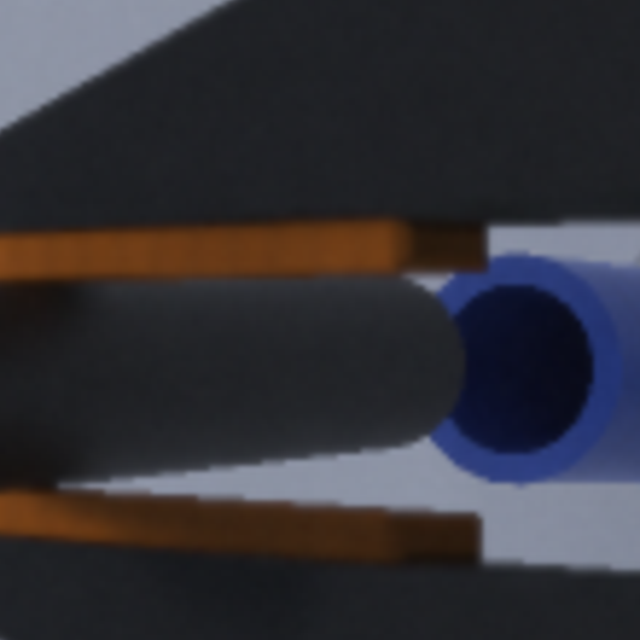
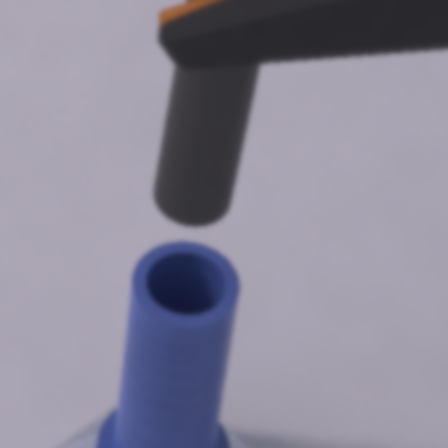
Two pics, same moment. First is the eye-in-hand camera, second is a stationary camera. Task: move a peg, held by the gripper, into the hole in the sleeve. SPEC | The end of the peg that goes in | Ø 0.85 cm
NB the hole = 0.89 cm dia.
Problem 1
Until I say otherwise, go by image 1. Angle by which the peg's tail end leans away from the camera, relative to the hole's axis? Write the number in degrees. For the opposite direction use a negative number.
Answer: -2
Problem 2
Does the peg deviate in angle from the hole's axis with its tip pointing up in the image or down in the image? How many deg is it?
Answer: up, 2 degrees
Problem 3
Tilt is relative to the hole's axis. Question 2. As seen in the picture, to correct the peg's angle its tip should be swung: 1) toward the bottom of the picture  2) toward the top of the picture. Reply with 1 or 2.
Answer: 1
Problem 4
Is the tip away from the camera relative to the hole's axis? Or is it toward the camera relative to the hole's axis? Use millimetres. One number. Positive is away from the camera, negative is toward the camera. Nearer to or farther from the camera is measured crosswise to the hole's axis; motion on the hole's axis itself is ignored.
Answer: 0.6
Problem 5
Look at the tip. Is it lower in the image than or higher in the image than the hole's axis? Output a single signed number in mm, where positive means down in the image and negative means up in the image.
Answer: -0.1
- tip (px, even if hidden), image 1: (391, 361)
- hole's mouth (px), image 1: (513, 369)
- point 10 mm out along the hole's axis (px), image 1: (435, 366)
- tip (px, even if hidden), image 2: (191, 200)
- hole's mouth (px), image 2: (185, 283)
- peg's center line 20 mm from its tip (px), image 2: (214, 81)
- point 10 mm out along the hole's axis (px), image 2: (193, 226)
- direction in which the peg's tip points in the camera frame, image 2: [-0.06, 0.59, 0.80]
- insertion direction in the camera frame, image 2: [-0.03, 0.63, 0.78]
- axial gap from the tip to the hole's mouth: 14.1 mm
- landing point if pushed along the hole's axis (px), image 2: (180, 281)
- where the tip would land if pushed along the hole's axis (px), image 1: (503, 366)
